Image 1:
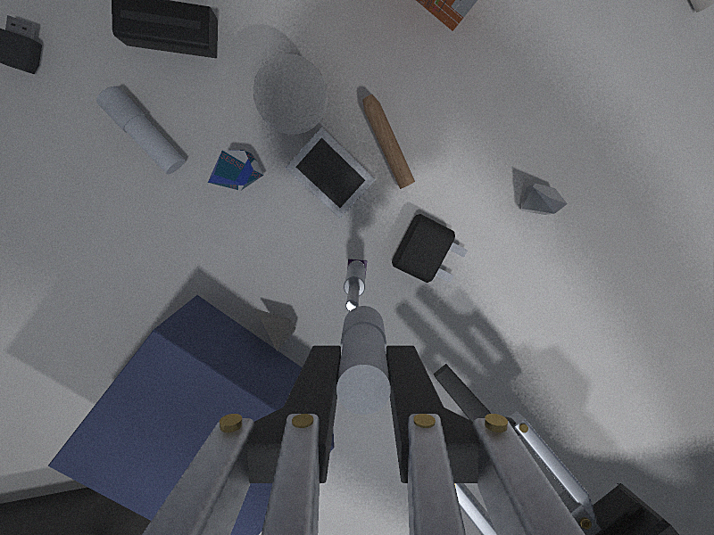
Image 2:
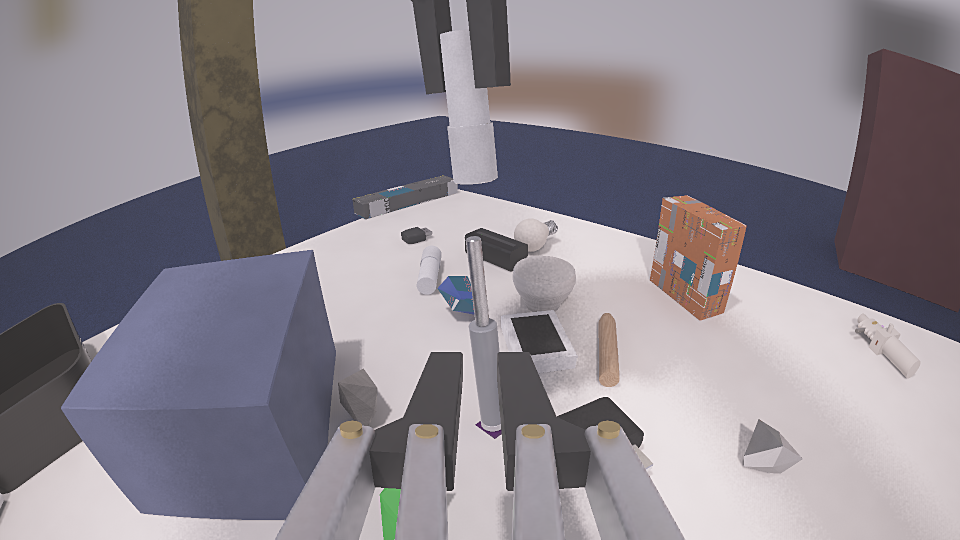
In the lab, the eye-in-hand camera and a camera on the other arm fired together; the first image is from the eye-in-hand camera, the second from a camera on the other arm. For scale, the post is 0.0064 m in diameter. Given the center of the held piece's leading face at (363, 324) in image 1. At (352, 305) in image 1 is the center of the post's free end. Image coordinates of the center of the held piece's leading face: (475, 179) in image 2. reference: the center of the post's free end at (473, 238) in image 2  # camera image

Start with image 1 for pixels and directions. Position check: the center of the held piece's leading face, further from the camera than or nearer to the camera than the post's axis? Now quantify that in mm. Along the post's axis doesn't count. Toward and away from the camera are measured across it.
0.9 mm further
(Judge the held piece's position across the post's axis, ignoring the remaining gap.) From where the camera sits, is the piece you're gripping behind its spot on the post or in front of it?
Behind
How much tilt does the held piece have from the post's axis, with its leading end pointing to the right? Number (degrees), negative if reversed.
0
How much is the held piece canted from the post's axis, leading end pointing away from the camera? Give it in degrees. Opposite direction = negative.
0
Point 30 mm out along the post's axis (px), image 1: (349, 325)
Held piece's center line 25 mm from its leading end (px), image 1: (363, 346)
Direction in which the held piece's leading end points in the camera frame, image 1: [0.00, -0.19, 0.98]
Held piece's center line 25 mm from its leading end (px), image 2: (469, 116)
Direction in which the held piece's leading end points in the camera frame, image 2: [0.10, 0.91, 0.39]
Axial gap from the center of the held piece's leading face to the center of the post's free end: 25.6 mm
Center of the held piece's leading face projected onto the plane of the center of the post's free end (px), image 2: (482, 241)
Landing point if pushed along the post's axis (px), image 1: (363, 308)
